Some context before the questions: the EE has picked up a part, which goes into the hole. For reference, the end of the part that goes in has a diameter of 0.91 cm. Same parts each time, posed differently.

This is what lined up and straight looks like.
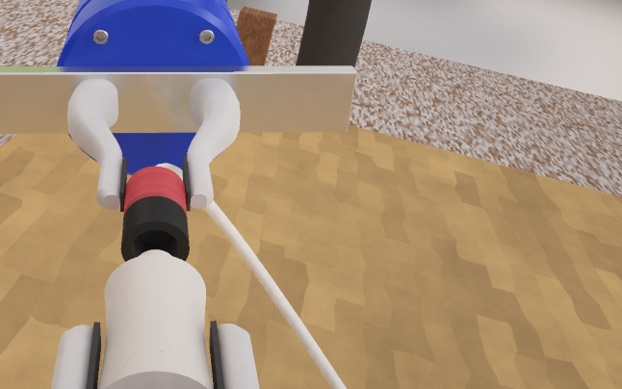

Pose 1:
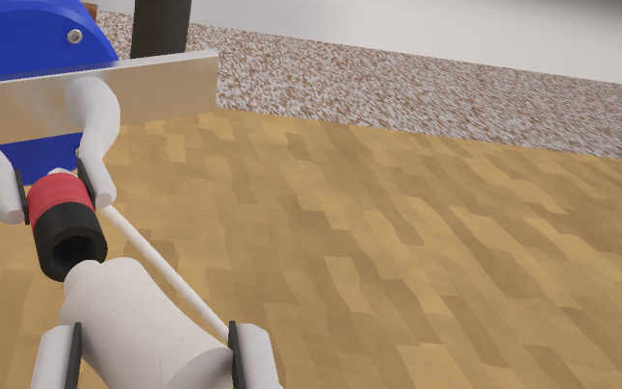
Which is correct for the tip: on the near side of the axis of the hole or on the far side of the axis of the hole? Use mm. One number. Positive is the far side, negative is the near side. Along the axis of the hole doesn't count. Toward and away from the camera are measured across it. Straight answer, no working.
-1.4
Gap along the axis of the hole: 9.2 mm

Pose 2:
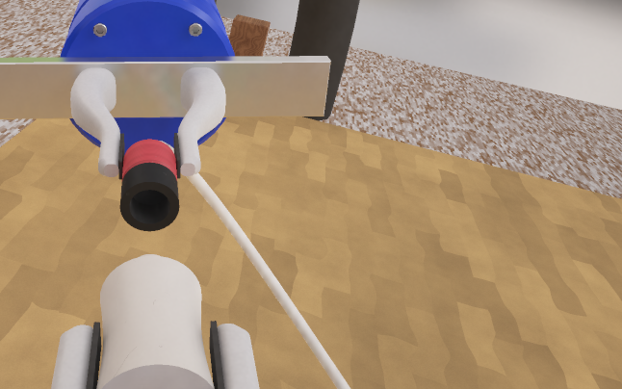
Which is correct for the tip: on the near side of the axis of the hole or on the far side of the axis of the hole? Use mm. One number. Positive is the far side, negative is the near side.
-2.1
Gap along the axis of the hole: 26.5 mm

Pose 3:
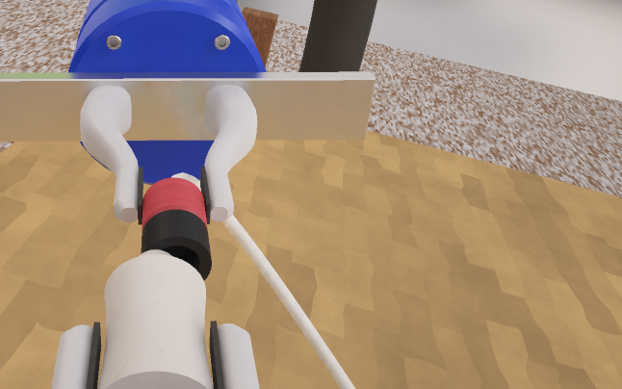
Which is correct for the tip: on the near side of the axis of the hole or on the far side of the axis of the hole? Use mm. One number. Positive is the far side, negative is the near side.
-0.1
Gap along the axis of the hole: 0.1 mm

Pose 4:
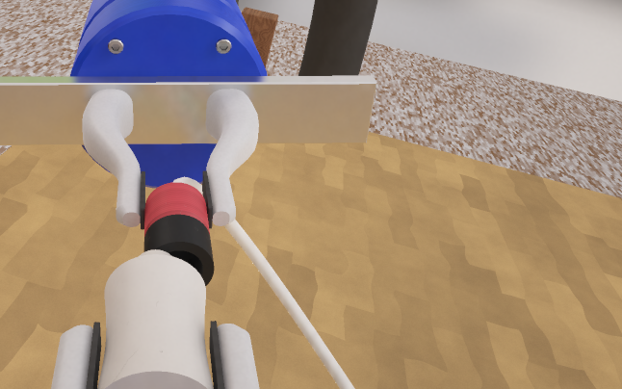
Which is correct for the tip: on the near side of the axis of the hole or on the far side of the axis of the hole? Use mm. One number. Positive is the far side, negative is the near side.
-1.5
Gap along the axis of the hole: 0.2 mm

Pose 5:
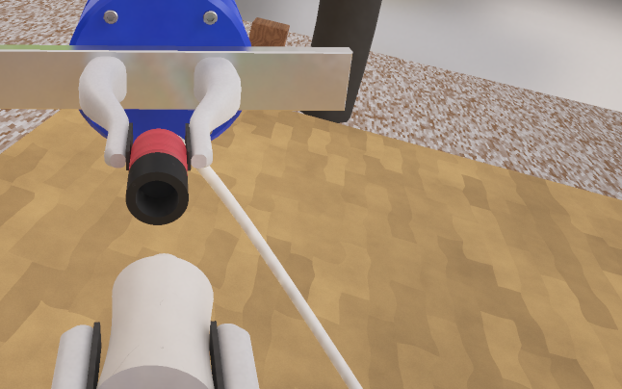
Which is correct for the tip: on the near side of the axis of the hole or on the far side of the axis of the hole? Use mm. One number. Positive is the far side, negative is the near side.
4.9
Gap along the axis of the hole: 19.5 mm

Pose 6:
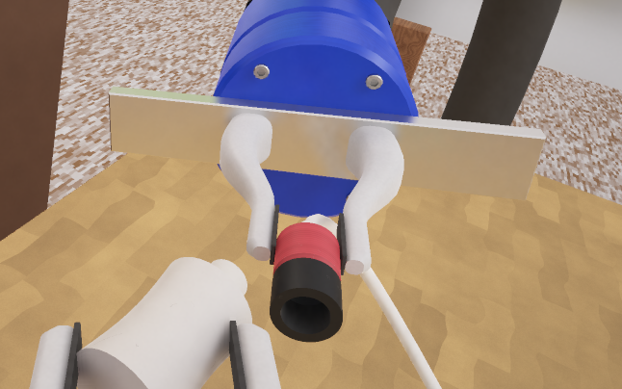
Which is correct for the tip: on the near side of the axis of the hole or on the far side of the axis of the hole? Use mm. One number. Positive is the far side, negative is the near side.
-9.1
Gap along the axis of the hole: 2.2 mm

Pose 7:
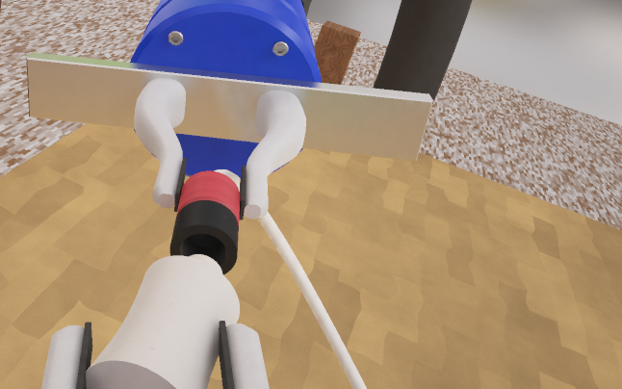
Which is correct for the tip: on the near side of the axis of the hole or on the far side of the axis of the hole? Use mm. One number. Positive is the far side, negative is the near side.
-1.3
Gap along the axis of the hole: 7.7 mm
